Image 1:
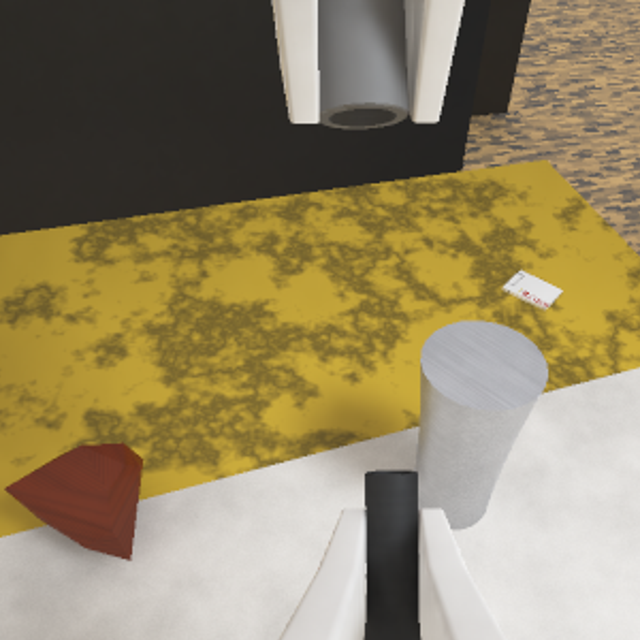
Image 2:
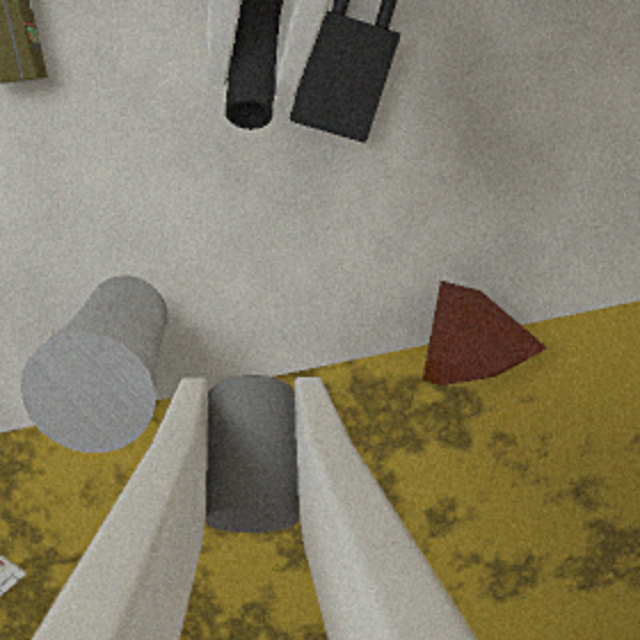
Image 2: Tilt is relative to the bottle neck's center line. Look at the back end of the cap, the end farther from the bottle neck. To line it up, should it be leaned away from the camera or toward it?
Away

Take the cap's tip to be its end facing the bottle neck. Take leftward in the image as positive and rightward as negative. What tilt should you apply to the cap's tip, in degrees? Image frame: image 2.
-4°

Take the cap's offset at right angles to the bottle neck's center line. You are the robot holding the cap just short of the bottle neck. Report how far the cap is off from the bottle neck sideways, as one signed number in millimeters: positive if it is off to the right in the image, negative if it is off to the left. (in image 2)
+4 mm

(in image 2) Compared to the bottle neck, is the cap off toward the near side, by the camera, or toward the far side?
Toward the near side, 1 mm.

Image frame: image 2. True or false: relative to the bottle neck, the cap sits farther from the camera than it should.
False

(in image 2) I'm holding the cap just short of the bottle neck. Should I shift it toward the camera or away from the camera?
I should shift it away from the camera.
